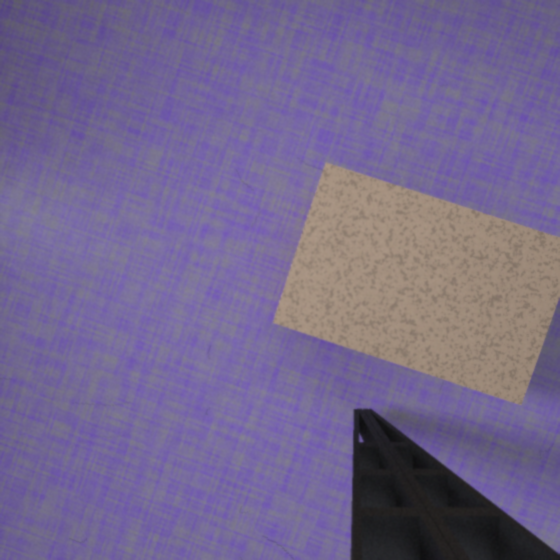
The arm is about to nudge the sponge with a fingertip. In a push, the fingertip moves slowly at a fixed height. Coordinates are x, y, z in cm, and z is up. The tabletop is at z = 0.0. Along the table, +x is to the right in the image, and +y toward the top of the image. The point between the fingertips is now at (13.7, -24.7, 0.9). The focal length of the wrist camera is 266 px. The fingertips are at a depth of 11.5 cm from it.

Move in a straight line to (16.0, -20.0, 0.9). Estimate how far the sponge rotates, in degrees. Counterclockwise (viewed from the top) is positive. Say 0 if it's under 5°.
21
